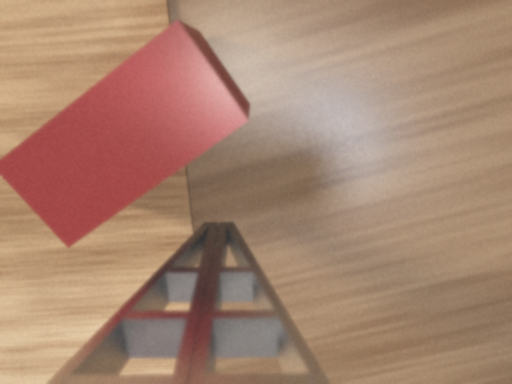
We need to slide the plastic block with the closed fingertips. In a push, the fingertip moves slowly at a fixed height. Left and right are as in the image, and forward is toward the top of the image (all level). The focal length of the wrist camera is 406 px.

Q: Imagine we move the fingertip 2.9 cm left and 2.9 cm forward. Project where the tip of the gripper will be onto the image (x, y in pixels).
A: [99, 121]

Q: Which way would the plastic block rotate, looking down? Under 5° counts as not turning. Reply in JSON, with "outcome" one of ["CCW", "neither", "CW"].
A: {"outcome": "CW"}
